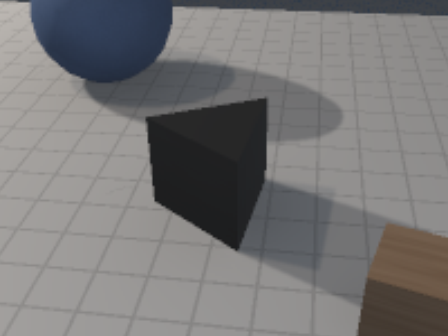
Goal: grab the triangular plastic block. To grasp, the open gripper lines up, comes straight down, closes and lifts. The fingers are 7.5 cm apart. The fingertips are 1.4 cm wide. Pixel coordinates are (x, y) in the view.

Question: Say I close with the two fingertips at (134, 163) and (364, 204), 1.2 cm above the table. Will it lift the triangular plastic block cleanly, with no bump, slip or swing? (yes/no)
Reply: yes
